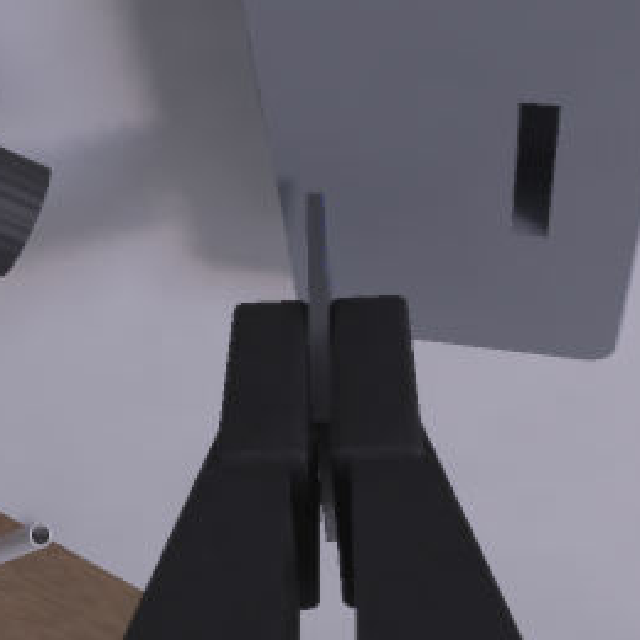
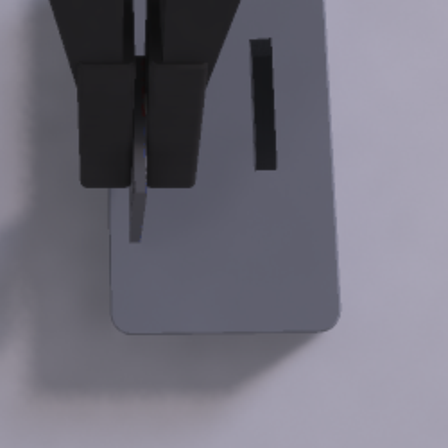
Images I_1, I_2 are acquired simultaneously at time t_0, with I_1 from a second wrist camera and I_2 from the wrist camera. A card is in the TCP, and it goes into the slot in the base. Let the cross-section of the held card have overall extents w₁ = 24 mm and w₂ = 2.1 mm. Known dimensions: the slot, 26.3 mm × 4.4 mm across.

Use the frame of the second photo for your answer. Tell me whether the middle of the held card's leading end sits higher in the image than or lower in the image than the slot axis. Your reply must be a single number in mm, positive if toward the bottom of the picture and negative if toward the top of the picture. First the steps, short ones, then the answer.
Leading end at (134, 182), slot at (262, 103)
Gap along the axis ≈ 5.0 mm
Pushed straight in, it lands at (138, 186)
Its miss has a component of 78.1 px toward the bottom of the picture
Scale that way ≈ 5.01 px/mm
Offset = 78.1 / 5.01 = 15.6 mm
Answer: 15.6
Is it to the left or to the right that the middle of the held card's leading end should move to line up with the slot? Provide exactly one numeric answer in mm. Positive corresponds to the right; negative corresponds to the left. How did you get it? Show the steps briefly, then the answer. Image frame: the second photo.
Leading end at (134, 182), slot at (262, 103)
Gap along the axis ≈ 5.0 mm
Pushed straight in, it lands at (138, 186)
Its miss has a component of 125.6 px to the left
Scale that way ≈ 5.09 px/mm
Offset = 125.6 / 5.09 = 24.7 mm
Answer: 24.7
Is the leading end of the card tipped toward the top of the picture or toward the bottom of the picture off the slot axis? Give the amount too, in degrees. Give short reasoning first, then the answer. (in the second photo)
Leading end at (134, 182)
30 mm back along its center line: (139, 127)
If it were straight, that would be at (103, 156)
The difference has a component of 28.9 px toward the top of the picture
At about 6.04 px/mm, that's 28.9 / 6.04 = 4.8 mm
Its rear end leans asin(4.8 / 30) = 9° that way, so its leading end points toward the bottom of the picture
Answer: down, 9 deg
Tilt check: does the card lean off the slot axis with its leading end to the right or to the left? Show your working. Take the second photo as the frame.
Leading end at (134, 182)
30 mm back along its center line: (139, 127)
If it were straight, that would be at (103, 156)
The difference has a component of 35.1 px to the right
At about 6.05 px/mm, that's 35.1 / 6.05 = 5.8 mm
Its rear end leans asin(5.8 / 30) = 11° that way, so its leading end points to the left
Answer: left
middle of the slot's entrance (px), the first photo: (534, 174)
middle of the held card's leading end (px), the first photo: (321, 257)
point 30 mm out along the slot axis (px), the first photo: (513, 418)
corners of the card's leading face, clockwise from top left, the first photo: (306, 192), (323, 191), (335, 316), (319, 316)
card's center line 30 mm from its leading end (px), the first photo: (328, 470)
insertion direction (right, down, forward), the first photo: [0.20, -0.79, 0.58]
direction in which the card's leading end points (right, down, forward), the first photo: [0.03, -0.68, 0.73]
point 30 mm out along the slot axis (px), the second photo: (255, 63)
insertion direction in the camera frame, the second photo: [0.20, 0.15, 0.97]
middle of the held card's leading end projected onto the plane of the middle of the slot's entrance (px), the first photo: (327, 223)
